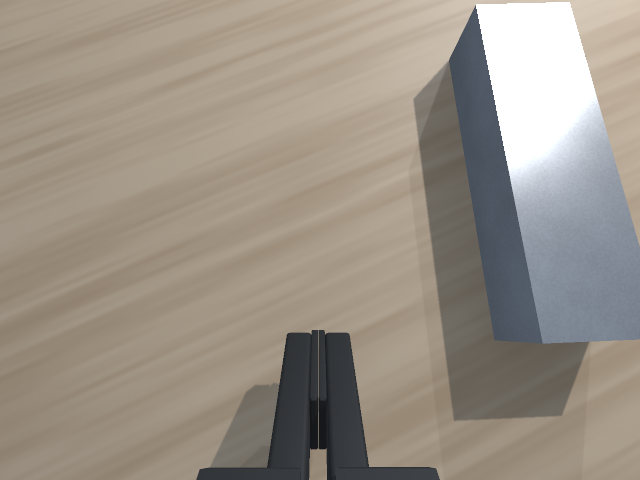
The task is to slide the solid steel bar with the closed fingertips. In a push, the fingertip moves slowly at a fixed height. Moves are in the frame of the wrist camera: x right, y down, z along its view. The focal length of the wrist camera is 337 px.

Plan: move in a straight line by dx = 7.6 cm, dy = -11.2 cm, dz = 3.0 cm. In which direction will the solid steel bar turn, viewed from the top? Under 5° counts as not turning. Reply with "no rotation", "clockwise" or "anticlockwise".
clockwise

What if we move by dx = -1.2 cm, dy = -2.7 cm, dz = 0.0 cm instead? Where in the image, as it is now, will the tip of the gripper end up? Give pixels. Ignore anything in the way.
[279, 266]

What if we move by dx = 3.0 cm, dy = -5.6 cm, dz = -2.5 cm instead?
[437, 155]

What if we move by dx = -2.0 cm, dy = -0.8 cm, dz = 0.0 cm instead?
[254, 325]

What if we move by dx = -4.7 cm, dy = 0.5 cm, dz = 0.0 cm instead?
[172, 368]

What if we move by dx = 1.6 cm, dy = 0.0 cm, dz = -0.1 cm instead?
[369, 351]
